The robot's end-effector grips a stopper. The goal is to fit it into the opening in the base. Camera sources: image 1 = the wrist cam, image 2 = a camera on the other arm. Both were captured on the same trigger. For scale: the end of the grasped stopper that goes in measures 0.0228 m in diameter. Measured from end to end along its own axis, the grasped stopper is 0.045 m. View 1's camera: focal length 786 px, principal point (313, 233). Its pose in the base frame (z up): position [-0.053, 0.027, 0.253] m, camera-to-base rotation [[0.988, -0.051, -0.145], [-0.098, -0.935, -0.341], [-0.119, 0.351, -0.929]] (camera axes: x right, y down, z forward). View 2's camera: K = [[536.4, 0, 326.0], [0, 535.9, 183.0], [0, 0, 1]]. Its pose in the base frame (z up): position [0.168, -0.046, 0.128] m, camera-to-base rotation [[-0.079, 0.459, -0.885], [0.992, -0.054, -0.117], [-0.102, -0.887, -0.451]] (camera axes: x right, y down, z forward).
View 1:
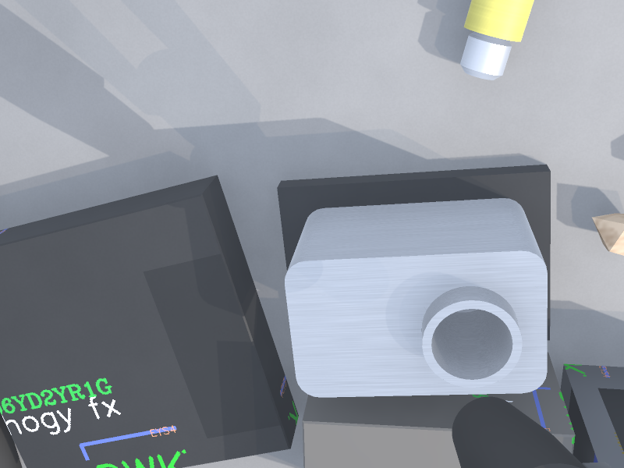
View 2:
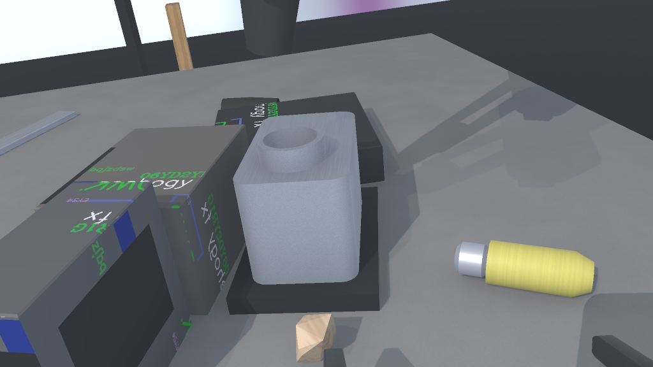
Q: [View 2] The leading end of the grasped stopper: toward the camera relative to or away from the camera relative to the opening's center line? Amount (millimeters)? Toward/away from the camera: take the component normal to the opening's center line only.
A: 0 mm
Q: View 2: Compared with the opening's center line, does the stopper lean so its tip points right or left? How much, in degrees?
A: 9 degrees left
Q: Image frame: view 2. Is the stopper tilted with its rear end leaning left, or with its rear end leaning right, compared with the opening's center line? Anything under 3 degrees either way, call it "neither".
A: right
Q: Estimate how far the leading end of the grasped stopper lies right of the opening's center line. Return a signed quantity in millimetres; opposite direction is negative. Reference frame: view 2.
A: -3
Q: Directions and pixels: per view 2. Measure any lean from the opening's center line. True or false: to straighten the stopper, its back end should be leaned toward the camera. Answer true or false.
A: false
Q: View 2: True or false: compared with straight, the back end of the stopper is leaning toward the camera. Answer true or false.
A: true
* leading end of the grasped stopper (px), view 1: (487, 430)
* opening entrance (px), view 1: (471, 344)
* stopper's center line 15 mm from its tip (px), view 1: (505, 456)
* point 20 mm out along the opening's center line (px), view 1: (476, 380)
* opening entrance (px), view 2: (290, 137)
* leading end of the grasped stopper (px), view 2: (269, 46)
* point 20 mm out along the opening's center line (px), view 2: (283, 91)
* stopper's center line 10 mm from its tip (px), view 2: (269, 21)
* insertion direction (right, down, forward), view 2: [0.10, 0.89, 0.45]
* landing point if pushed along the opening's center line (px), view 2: (282, 138)
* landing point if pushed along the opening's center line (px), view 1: (475, 353)
